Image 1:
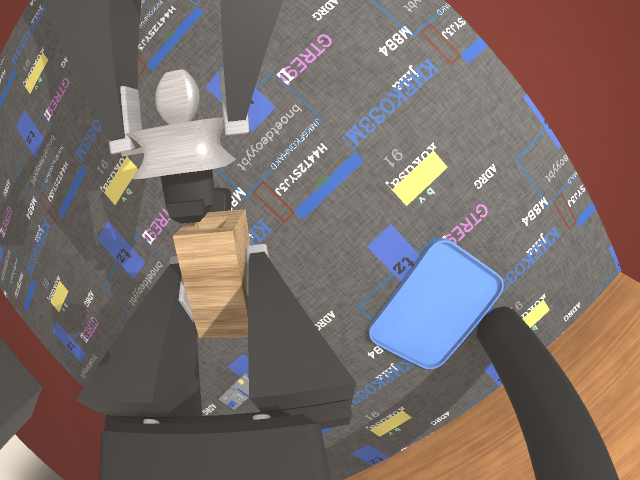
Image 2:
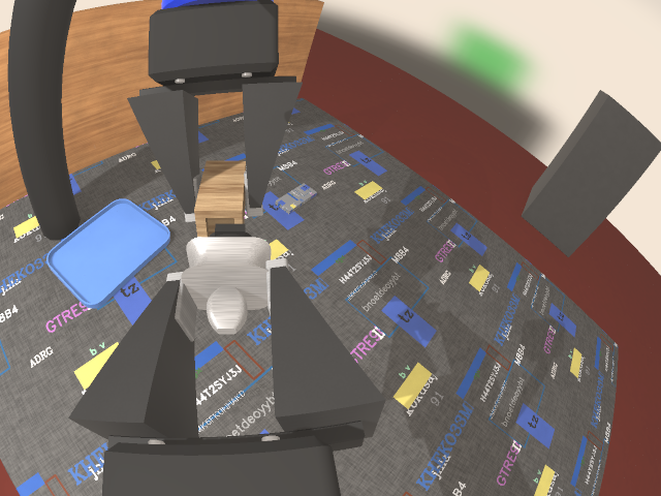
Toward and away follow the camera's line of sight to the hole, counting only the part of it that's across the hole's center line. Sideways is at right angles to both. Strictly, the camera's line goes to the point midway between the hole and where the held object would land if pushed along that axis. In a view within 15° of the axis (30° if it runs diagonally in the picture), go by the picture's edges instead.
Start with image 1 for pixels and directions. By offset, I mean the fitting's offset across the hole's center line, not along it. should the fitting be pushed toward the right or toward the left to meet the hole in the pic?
toward the right
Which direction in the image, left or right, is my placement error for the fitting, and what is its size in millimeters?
Left, 6 mm
